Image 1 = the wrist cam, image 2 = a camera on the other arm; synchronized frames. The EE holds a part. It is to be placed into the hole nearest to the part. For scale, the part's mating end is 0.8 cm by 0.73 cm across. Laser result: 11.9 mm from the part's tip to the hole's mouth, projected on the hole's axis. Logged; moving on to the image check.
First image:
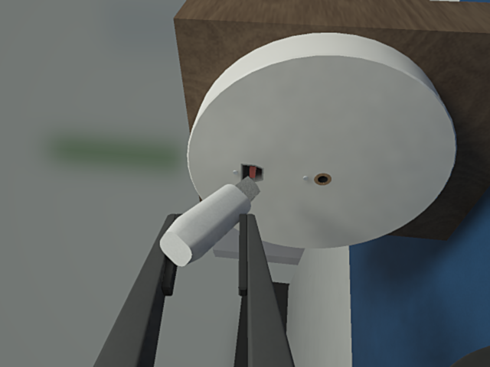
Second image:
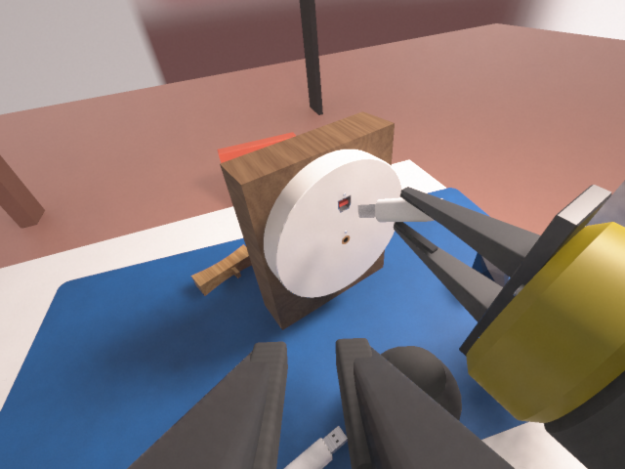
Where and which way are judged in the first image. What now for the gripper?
Tilt the part's back end 23° right and 20° away from the camera, pivoting on its tip. Roll it 29° counterclockwise, as seen from its back end. Move the part 3 mm away from the camera. Then guide it straight in.
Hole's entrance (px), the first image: [252, 173]
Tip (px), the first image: [249, 189]
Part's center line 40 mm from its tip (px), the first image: [186, 240]
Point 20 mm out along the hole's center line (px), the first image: [246, 210]
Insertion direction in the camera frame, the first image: [0.11, -0.71, 0.69]
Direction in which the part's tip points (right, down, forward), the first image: [0.45, -0.34, 0.82]
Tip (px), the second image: [361, 211]
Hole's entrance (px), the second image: [344, 204]
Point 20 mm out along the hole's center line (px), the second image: [367, 220]
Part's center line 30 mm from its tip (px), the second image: [411, 209]
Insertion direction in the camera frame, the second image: [-0.56, -0.50, 0.66]
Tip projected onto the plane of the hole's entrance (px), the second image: [348, 202]
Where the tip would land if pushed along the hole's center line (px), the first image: [252, 167]
